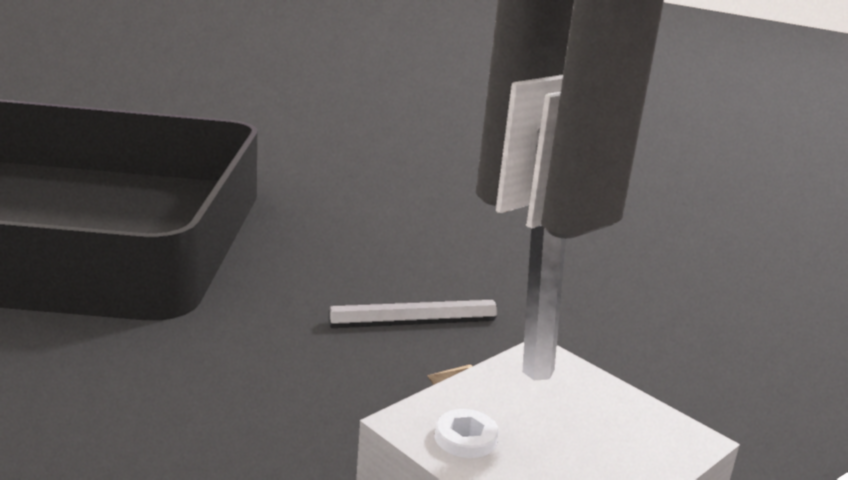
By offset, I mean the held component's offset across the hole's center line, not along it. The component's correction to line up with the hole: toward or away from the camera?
Toward

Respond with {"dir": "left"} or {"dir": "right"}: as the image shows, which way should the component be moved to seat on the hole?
{"dir": "left"}

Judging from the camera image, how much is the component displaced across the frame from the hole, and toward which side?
14.9 mm toward the right

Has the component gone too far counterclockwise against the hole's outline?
No

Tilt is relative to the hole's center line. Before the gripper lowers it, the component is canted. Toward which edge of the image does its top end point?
Left

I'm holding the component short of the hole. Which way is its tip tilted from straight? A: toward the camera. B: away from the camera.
B
